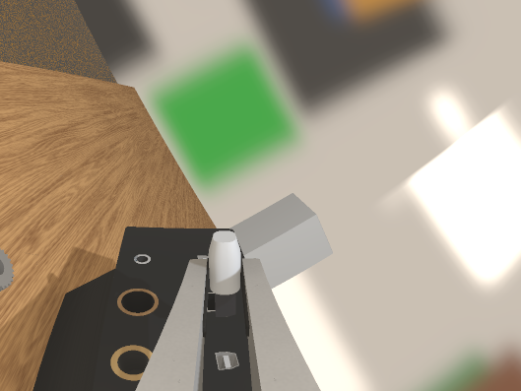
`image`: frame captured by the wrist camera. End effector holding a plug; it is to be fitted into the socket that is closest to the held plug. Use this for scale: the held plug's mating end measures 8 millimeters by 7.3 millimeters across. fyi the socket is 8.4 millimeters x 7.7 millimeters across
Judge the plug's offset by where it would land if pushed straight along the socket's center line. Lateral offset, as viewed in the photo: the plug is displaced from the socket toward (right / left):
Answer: Left
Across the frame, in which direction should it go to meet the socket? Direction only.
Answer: right
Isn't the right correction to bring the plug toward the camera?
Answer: Yes
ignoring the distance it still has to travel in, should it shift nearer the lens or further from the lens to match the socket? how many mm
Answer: nearer the lens, 8.8 mm
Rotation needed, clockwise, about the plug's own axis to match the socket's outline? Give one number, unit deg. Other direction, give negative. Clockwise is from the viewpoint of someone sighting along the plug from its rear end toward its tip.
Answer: -9
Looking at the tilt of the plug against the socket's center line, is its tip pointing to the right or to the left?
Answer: Right
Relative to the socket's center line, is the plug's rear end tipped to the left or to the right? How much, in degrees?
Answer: Left, 6°
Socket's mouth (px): (227, 360)
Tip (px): (225, 310)
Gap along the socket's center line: 19.7 mm
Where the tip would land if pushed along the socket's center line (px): (221, 343)
